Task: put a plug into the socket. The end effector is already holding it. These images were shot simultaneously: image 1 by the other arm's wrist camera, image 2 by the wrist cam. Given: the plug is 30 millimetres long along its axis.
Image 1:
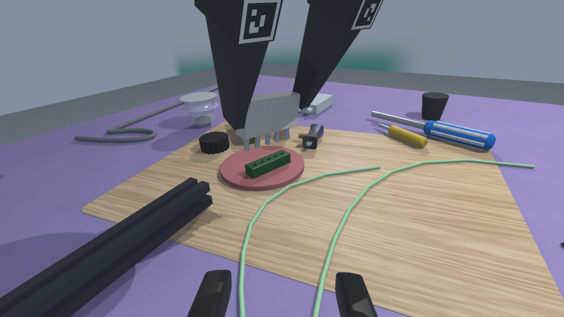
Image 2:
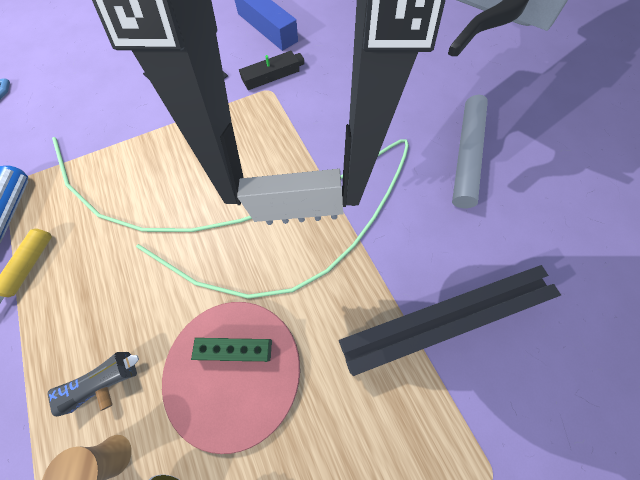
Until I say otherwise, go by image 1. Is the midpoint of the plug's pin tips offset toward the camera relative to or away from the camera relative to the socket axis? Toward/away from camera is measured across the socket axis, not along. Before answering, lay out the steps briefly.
Image 1: leading end at (267, 144), socket at (268, 158)
Image 2: leading end at (301, 219), socket at (230, 349)
Let g be the gap along the axis, d the offset away from image 1's camera, and s the offset to the right in image 1
s ≈ 0.3 mm
In image 1 it looks 9.1 mm out along the axis: 0.89 g + 0.46 d = 9.1
In image 2 it looks -57.6 mm across the axis (down is positive): 0.77 d - 0.64 s = -57.6
Solving: g = 48.8 mm, d = -74.6 mm
So: Toward
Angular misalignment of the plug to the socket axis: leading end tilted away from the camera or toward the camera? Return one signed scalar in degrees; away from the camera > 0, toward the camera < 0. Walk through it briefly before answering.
Leading end at (267, 144)
30 mm back along its center line: (270, 96)
If it were straight, that would be at (263, 96)
The difference has a component of 0.0 px away from the camera
At about 0.46 px/mm, that's 0.0 / 0.46 = 0.0 mm
Its back end leans asin(0.0 / 30) = 0° that way
So: 0
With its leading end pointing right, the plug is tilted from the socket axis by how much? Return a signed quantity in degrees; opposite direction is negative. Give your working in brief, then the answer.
Leading end at (267, 144)
30 mm back along its center line: (270, 96)
If it were straight, that would be at (263, 96)
The difference has a component of 6.7 px right
At about 1.75 px/mm, that's 6.7 / 1.75 = 3.8 mm
Its back end leans asin(3.8 / 30) = 7° that way, so its leading end points left
So: -7
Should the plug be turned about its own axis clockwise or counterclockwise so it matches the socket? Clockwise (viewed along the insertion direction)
Clockwise
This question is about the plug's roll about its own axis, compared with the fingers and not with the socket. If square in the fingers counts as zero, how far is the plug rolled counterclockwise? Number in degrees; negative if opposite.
3
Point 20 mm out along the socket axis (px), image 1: (266, 139)
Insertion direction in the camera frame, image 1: [0.05, 0.89, 0.46]
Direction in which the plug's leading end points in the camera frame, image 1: [-0.08, 0.89, 0.45]
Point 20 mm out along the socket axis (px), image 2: (218, 350)
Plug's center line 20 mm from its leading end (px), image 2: (293, 196)
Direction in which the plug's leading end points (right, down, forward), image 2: [0.11, 0.42, 0.90]
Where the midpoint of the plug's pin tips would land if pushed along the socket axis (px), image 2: (307, 250)
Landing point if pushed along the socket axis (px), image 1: (272, 207)
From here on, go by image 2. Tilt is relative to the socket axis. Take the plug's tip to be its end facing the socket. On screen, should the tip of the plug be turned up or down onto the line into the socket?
up
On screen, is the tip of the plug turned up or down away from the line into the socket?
down
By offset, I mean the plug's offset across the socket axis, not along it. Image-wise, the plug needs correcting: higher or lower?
Lower
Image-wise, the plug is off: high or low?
High
